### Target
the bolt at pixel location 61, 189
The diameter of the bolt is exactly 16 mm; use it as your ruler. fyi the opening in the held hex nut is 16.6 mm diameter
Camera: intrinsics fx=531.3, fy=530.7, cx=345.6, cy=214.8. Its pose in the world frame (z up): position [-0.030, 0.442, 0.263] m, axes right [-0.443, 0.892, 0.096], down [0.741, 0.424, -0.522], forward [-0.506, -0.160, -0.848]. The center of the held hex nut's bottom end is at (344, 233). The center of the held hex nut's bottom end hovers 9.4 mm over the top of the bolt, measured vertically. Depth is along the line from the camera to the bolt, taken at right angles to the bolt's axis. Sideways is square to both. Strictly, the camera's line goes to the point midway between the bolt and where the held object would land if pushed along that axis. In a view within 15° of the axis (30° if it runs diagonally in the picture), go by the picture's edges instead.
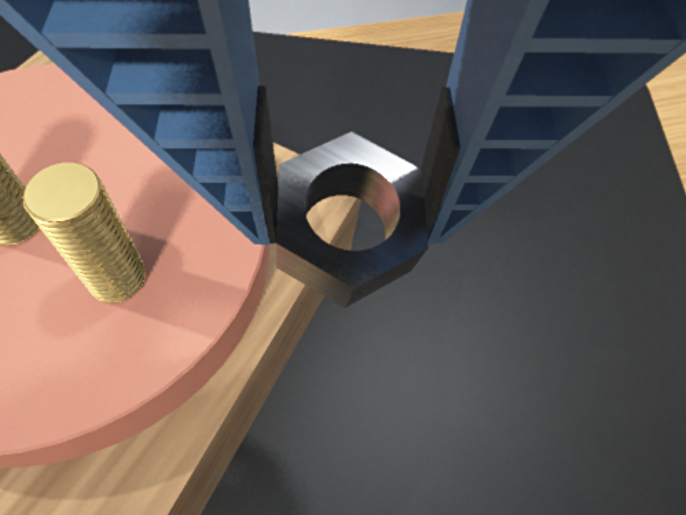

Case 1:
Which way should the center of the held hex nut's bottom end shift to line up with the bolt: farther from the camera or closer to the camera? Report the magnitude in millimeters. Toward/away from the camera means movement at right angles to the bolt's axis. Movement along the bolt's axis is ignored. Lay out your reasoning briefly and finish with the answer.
Bottom at (344, 233), bolt at (61, 189)
Gap along the axis ≈ 9.4 mm
Pushed straight on, it lands at (339, 255)
Its miss has a component of 132.6 px closer to the camera
Scale that way ≈ 4.01 px/mm
Offset = 132.6 / 4.01 = 33.1 mm
Final answer: 33.1 mm farther
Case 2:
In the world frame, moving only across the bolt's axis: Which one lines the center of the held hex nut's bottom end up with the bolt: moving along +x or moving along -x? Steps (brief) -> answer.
Move right ≈ -51.5 mm, along [-0.73, 0.68, 0.00]
Move farther from the camera ≈ 33.1 mm, along [-0.68, -0.73, 0.00]
x: -51.5 × -0.73 + 33.1 × -0.68 = 15.1 mm
Final answer: +x
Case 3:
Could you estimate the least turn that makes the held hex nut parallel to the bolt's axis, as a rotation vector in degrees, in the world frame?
[5, -7, 0]
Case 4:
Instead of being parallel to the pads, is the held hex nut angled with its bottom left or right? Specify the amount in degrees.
4 degrees left
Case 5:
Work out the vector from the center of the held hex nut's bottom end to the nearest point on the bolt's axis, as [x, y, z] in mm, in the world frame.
[15.0, -59.4, 0.0]
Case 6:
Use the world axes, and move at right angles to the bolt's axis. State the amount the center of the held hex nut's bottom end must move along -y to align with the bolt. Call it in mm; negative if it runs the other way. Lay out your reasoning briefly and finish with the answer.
Move right ≈ -51.5 mm, along [-0.73, 0.68, 0.00]
Move farther from the camera ≈ 33.1 mm, along [-0.68, -0.73, 0.00]
y: -51.5 × 0.68 + 33.1 × -0.73 = -59.2 mm
Final answer: 59.2
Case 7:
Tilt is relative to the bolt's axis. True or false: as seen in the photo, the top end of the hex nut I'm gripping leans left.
True
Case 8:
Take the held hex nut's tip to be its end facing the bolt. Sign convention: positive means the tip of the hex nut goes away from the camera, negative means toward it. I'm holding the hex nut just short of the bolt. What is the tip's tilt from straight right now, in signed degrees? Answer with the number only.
8
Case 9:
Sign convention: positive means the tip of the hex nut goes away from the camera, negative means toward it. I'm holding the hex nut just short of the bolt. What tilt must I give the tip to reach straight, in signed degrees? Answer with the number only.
-8
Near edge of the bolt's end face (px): (65, 217)
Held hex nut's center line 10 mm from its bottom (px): (350, 213)
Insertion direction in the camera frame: [-0.10, 0.52, 0.85]
